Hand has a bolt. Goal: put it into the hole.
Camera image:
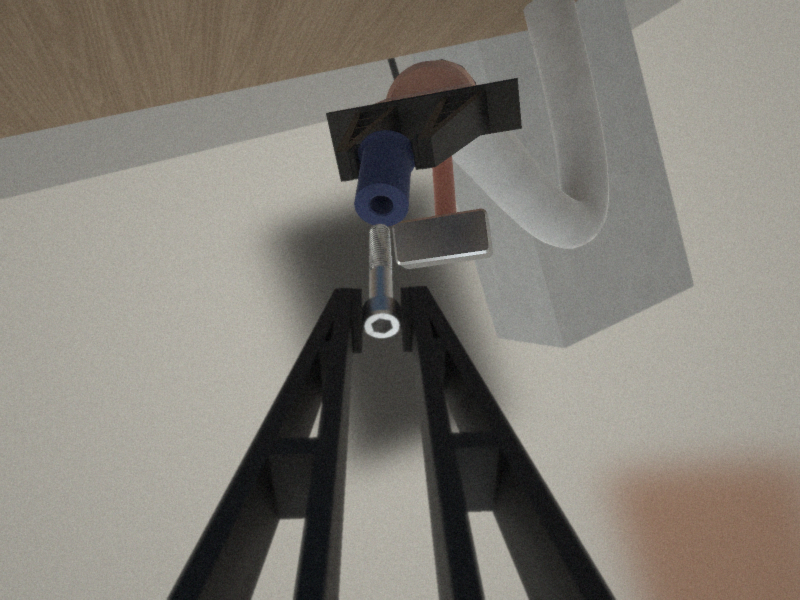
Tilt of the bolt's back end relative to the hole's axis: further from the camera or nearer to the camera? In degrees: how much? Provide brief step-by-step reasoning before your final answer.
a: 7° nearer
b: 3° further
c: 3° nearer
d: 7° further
If it were straight, the bolt would be seen about 42° from end-on
It's seen about 35° from end-on
Its back end leans 42 - 35 = 7° nearer to the camera, so its leading end points further from the camera
Answer: a
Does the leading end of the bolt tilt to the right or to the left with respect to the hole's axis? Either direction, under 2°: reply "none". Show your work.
Leading end at [379, 231]
30 mm back along its center line: [381, 303]
If it were straight, that would be at [370, 312]
The difference has a component of 9.9 px to the right
At about 4.06 px/mm, that's 9.9 / 4.06 = 2.4 mm
Its back end leans asin(2.4 / 30) = 5° that way, so its leading end points to the left
Answer: left
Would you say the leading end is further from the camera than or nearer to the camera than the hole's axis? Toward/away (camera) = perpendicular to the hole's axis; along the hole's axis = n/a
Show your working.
Leading end at [379, 231], hole at [381, 205]
Gap along the axis ≈ 9.0 mm
Pushed straight in, it lands at [382, 211]
Its miss has a component of 5.3 px further from the camera
Scale that way ≈ 2.64 px/mm
Offset = 5.3 / 2.64 = 2.0 mm
Answer: further
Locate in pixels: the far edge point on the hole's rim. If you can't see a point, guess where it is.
[380, 214]
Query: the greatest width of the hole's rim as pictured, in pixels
24
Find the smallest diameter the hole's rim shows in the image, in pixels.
18
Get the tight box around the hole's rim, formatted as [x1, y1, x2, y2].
[369, 196, 393, 215]
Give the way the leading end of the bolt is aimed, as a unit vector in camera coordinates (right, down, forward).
[-0.04, -0.68, 0.74]
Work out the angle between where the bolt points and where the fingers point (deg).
15
